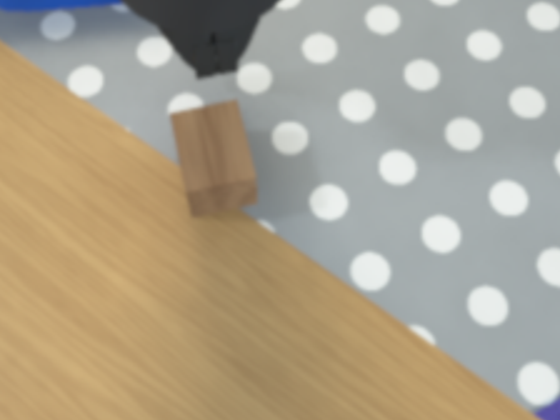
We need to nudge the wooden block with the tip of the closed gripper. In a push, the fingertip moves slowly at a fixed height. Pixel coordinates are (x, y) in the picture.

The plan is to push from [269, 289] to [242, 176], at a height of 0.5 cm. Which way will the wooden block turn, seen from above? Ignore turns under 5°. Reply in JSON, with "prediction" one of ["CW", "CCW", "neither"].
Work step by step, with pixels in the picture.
In the picture, it goes mostly up.
The center of mass is at [214, 159]. Projected to the push's height, it's at [215, 168].
The push's line passes right of the center of mass.
Pushing up, right of the center of mass, turns it counterclockwise.
Answer: {"prediction": "CCW"}
